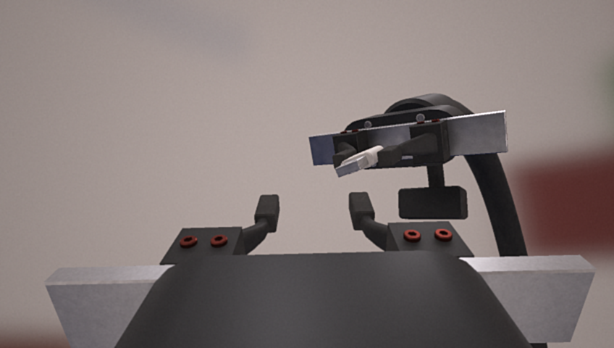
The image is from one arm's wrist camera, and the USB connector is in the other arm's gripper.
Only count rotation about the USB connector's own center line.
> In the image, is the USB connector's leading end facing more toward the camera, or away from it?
Toward

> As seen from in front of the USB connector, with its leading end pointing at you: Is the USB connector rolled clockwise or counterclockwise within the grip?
Counterclockwise
